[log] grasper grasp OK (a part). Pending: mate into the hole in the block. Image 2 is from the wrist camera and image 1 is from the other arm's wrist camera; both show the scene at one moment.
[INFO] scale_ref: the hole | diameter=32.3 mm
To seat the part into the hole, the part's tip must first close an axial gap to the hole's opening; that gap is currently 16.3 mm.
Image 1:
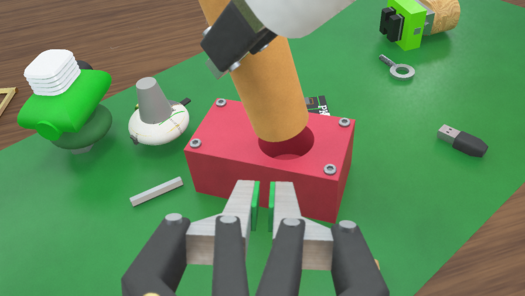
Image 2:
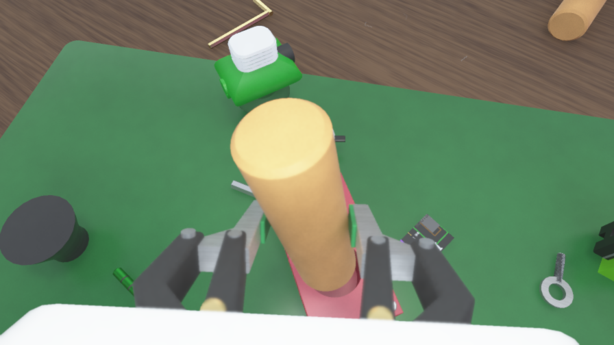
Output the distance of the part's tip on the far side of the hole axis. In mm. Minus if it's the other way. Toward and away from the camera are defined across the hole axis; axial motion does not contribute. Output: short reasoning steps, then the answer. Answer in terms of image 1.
Image 1: leading end at (281,123), hole at (286,139)
Image 2: leading end at (326,263), hole at (333,267)
Let g be the gap along the axis, d the offset away from image 1's camera, and s the offset to the right in image 1
s ≈ -1.9 mm
In image 1 it looks 8.9 mm out along the axis: 0.72 g + 0.69 d = 8.9
In image 2 it looks -4.0 mm across the axis (right is positive): 0.61 d + 0.79 s = -4.0
Solving: g = 16.3 mm, d = -4.1 mm
Answer: -4.1

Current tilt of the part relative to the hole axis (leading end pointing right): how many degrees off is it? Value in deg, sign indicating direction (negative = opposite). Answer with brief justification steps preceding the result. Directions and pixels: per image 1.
Leading end at (281,123)
30 mm back along its center line: (266,80)
If it were straight, that would be at (278,77)
The difference has a component of 12.3 px left
At about 2.04 px/mm, that's 12.3 / 2.04 = 6.0 mm
Its back end leans asin(6.0 / 30) = 12° that way, so its leading end points right
Answer: +12
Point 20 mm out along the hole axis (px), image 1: (284,112)
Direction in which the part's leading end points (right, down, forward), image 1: [0.28, 0.66, 0.70]
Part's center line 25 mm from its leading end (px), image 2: (319,244)
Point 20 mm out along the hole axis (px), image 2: (335,259)
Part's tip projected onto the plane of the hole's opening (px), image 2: (326,269)
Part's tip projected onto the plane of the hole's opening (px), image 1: (283,144)
